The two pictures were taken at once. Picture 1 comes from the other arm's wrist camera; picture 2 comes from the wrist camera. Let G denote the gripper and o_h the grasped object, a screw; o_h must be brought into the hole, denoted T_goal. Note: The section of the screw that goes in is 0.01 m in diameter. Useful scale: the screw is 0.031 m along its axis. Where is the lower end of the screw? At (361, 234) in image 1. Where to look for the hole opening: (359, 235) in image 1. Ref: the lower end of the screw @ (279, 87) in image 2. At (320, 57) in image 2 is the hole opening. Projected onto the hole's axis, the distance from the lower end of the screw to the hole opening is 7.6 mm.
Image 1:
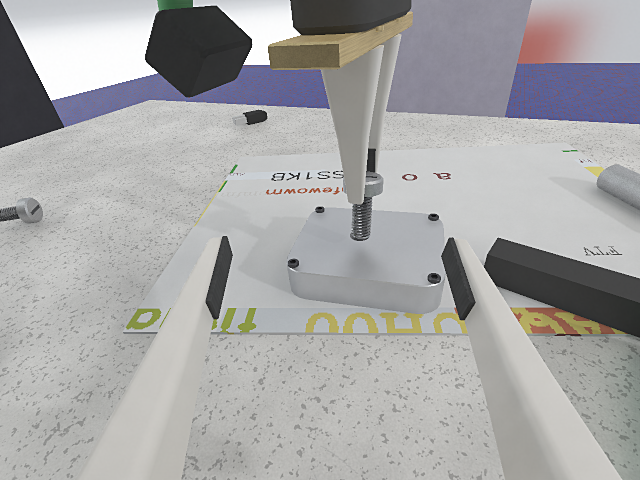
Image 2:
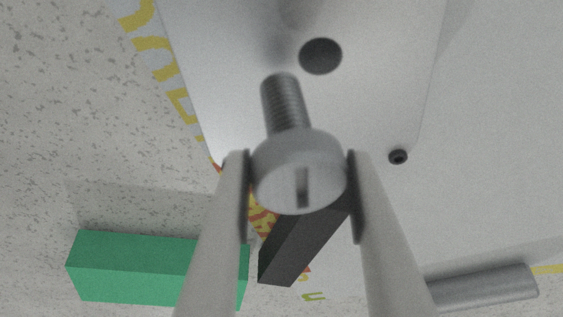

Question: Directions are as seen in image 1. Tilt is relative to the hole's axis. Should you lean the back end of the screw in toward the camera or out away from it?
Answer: toward

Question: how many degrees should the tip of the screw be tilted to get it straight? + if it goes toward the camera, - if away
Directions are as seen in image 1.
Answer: -8°

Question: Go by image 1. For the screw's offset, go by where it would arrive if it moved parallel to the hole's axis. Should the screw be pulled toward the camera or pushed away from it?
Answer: pushed

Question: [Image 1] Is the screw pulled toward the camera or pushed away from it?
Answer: pulled
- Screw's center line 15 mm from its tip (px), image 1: (362, 207)
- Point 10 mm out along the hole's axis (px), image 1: (359, 219)
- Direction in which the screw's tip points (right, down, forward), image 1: [0.02, 0.88, 0.47]
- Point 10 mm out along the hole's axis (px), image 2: (323, 82)
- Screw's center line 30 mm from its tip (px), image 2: (301, 186)
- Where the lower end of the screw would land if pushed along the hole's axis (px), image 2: (279, 68)
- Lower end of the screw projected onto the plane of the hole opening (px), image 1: (361, 246)

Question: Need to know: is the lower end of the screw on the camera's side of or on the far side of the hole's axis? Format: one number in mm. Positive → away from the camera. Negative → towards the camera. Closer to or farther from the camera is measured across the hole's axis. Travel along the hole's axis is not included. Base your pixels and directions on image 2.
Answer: 3

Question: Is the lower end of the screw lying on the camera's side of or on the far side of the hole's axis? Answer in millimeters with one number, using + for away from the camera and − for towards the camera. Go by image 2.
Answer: 3
